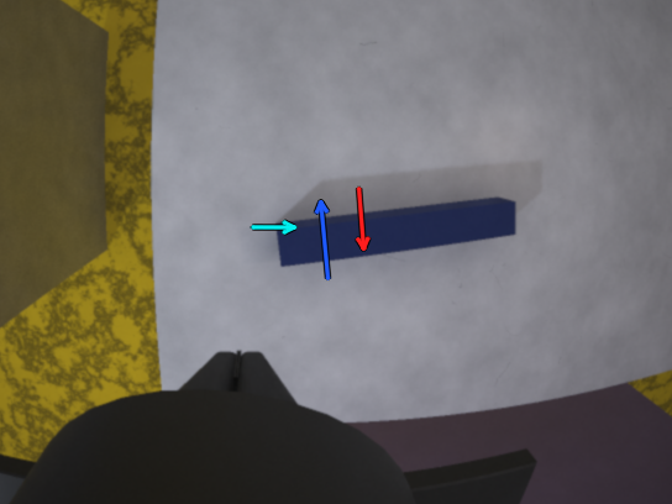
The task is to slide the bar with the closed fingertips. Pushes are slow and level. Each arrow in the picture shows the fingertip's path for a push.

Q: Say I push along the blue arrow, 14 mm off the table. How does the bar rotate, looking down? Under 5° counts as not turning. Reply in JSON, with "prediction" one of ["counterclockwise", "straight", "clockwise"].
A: {"prediction": "clockwise"}
